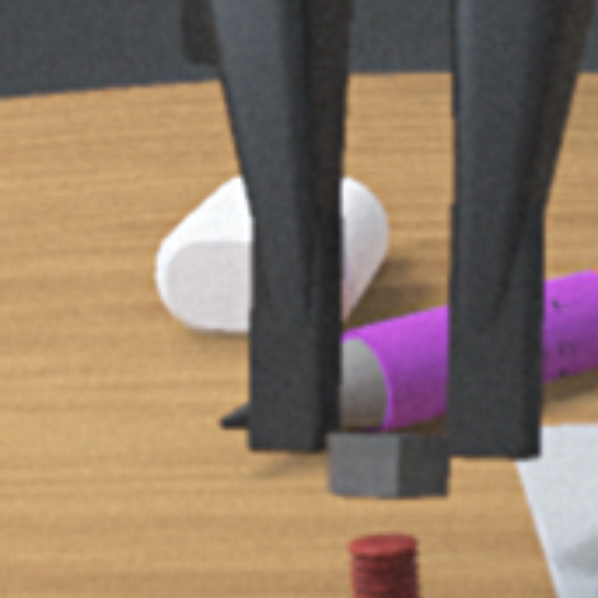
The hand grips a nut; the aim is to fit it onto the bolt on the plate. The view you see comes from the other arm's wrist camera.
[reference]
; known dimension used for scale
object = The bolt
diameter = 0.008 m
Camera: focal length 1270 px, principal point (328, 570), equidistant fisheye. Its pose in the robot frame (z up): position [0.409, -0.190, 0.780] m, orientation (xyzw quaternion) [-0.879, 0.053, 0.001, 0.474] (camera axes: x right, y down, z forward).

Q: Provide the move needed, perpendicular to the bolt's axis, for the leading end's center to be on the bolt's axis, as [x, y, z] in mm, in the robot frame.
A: [-1.2, -3.5, 1.2]
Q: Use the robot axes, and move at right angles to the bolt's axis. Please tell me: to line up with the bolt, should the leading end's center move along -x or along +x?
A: -x
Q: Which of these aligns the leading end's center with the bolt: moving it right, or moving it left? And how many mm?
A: left, 0.8 mm
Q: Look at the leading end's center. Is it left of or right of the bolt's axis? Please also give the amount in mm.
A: right, 0.8 mm
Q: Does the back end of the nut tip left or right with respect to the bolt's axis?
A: right
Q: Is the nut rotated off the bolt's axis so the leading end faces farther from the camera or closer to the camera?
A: closer
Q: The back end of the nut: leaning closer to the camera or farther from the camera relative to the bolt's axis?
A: farther
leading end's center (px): (386, 495)
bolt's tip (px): (382, 541)
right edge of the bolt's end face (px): (417, 538)
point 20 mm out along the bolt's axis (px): (369, 358)
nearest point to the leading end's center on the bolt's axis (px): (379, 502)
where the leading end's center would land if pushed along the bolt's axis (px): (389, 532)
